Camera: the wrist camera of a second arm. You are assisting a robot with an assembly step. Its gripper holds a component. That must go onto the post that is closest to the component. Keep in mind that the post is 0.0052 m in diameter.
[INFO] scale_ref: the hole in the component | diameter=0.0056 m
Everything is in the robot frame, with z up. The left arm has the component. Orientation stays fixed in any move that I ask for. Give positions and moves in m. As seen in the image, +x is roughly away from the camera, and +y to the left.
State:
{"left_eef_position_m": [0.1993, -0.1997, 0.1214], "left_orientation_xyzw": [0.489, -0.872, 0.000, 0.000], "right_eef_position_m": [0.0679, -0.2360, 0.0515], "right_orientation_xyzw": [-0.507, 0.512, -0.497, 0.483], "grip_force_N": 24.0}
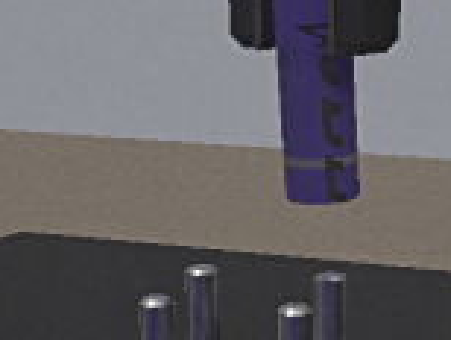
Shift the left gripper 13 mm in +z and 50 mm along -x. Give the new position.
[0.1493, -0.1997, 0.1344]
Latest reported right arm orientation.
[-0.507, 0.512, -0.497, 0.483]
